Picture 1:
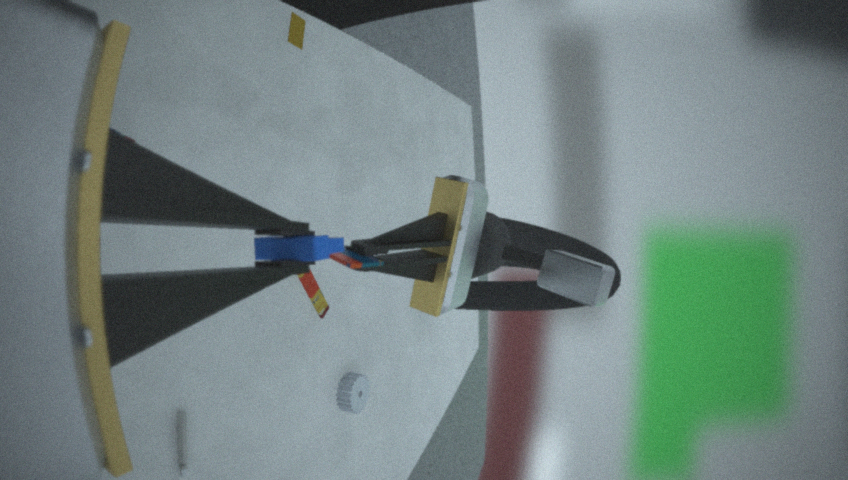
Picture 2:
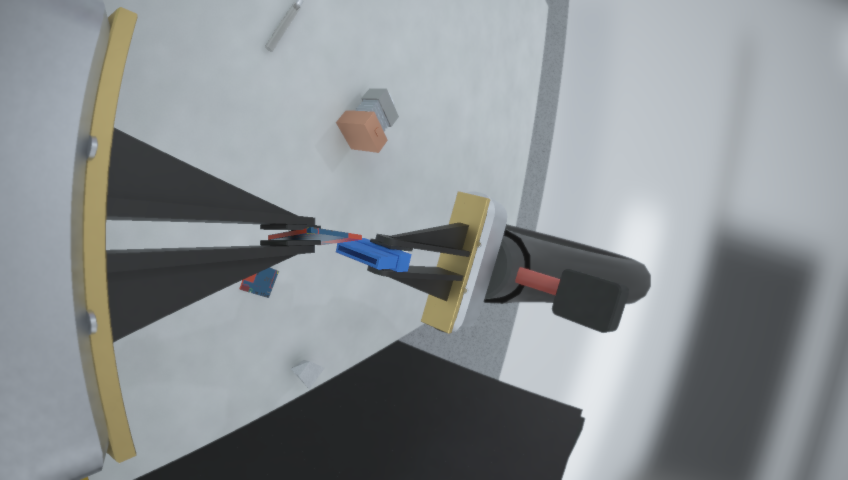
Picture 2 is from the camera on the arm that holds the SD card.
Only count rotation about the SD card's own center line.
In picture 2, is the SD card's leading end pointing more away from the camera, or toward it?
away
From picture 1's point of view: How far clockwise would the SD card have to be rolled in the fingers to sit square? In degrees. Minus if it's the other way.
-7
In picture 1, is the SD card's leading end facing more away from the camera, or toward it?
toward
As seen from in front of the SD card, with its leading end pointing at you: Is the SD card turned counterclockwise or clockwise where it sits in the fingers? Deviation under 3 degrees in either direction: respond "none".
clockwise
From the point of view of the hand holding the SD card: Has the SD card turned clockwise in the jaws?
no
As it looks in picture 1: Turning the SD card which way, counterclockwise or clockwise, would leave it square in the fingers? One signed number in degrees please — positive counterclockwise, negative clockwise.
7
